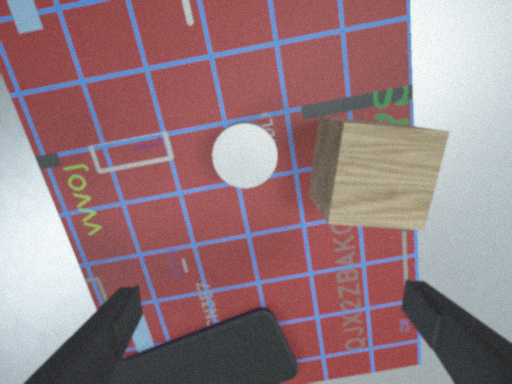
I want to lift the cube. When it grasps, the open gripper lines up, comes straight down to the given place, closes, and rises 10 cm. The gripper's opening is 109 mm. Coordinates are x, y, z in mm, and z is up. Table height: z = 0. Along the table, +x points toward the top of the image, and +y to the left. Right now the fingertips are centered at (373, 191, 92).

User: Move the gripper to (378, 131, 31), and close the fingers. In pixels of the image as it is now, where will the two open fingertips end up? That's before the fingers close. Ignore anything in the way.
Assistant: (274, 228) and (451, 225)

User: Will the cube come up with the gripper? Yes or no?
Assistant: No
